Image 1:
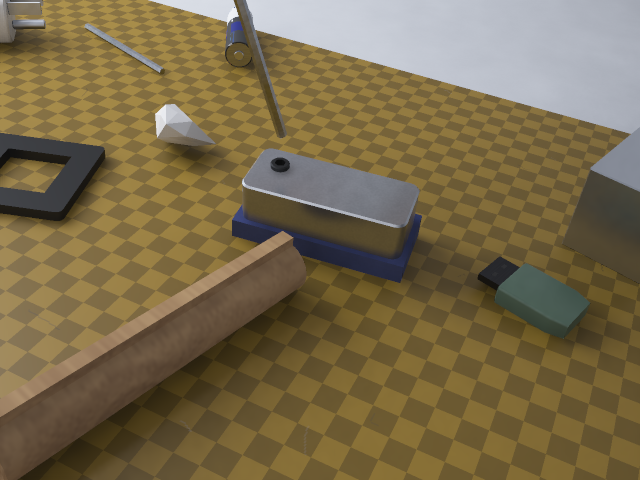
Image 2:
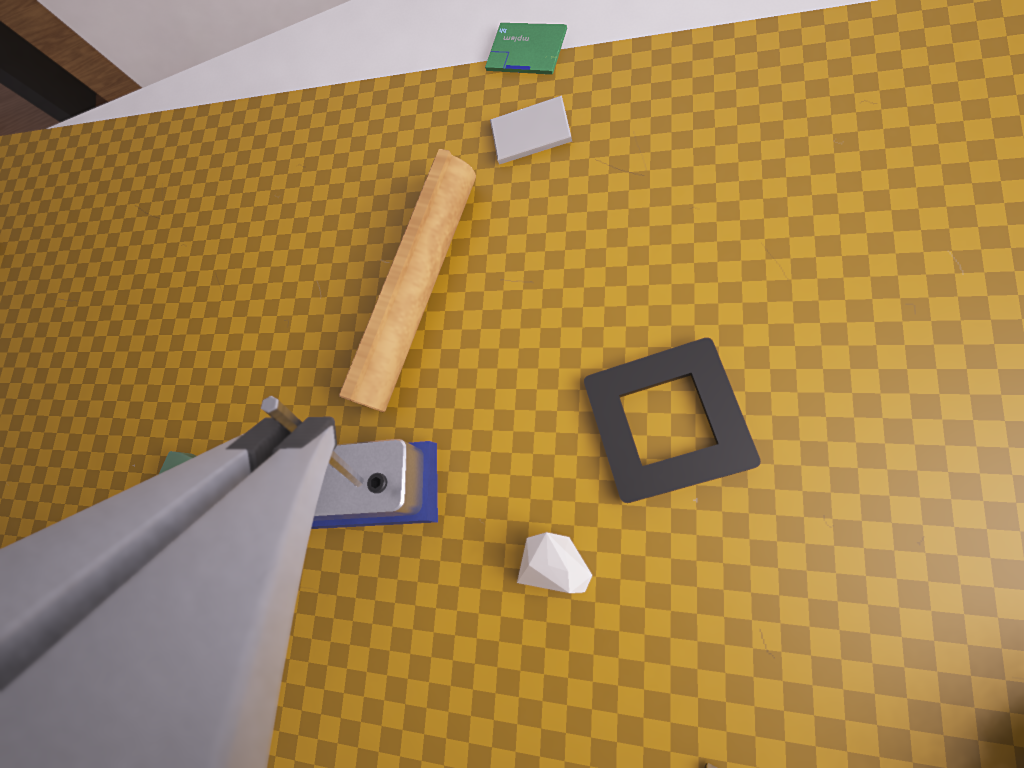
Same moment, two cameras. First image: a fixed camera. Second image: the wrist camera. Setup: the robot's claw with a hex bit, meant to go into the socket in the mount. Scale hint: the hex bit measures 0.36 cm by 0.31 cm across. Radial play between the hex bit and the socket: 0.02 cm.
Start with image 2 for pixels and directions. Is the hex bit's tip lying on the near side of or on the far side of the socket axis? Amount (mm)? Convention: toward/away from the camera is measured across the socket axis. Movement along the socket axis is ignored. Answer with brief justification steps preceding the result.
Image 2: tip at [358, 481], socket at [375, 482]
Image 1: tip at [282, 135], socket at [280, 162]
Let g be the gap along the axis, d the offset away from image 2's camera, and s the offset downward in image 2
s ≈ 1.3 mm
In image 2 it looks 5.1 mm out along the axis: 0.5 g + 0.86 d - 0.01 s = 5.1
In image 1 it looks 9.3 mm out along the axis: 0.79 g - 0.38 d + 0.48 s = 9.3
Solving: g = 10.8 mm, d = -0.3 mm
=> near side, 0.3 mm

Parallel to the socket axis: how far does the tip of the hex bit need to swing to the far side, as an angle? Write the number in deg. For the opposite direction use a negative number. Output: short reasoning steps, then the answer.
Tip at [358, 481]
50 mm back along its center line: [303, 433]
If it were straight, that would be at [245, 450]
The difference has a component of 41.8 px to the near side
At about 3.52 px/mm, that's 41.8 / 3.52 = 11.9 mm
Its rear end leans asin(11.9 / 50) = 14° that way, so its tip points to the far side
=> -14

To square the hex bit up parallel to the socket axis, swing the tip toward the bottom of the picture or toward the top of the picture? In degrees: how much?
up, 8°

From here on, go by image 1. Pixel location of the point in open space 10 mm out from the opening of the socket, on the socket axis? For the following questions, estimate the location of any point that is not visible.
[280, 139]

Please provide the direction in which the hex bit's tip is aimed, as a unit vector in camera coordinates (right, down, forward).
[0.22, 0.73, 0.65]

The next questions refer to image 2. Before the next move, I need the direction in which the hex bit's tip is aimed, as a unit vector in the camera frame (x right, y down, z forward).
[-0.02, 0.39, 0.92]

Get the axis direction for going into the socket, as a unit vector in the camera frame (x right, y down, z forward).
[0.25, 0.32, 0.91]

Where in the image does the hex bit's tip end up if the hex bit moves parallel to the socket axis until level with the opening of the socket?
[375, 486]

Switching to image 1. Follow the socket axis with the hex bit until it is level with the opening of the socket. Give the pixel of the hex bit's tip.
[281, 160]
